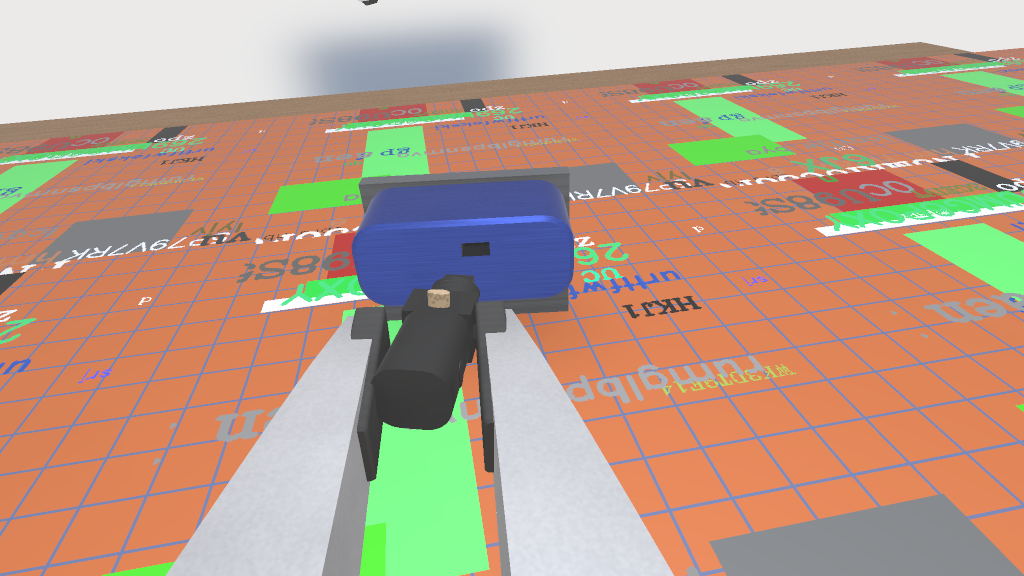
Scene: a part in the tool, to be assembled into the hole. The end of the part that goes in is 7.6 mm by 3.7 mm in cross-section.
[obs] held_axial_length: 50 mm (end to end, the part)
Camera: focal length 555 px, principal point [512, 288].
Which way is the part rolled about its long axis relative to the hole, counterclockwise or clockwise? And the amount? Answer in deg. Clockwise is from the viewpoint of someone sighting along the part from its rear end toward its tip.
Clockwise, 4°
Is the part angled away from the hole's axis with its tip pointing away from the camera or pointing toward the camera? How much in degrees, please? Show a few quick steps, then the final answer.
Tip at [460, 281]
50 mm back along its center line: [411, 399]
If it were straight, that would be at [445, 422]
The difference has a component of 18.2 px toward the camera
At about 3.93 px/mm, that's 18.2 / 3.93 = 4.6 mm
Its rear end leans asin(4.6 / 50) = 5° that way, so its tip points away from the camera
So: Away, 5°
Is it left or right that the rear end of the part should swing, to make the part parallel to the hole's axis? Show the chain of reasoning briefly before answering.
Tip at [460, 281]
50 mm back along its center line: [411, 399]
If it were straight, that would be at [445, 422]
The difference has a component of 35.8 px left
At about 5.49 px/mm, that's 35.8 / 5.49 = 6.5 mm
Its rear end leans asin(6.5 / 50) = 7° that way, so its tip points right
So: Right
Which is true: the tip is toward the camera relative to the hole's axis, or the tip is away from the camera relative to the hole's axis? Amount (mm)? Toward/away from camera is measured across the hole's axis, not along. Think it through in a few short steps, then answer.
Tip at [460, 281], hole at [475, 249]
Gap along the axis ≈ 19.3 mm
Pushed straight in, it lands at [463, 245]
Its miss has a component of 2.4 px toward the camera
Scale that way ≈ 3.02 px/mm
Offset = 2.4 / 3.02 = 0.8 mm
So: Toward, 0.8 mm
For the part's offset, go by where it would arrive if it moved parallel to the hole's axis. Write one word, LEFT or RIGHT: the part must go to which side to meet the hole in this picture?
RIGHT
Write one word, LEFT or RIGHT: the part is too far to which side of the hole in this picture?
LEFT
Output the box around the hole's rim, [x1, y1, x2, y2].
[460, 241, 490, 256]
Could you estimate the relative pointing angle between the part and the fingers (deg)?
13°
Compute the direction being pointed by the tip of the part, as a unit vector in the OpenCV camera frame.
[0.09, -0.44, 0.89]
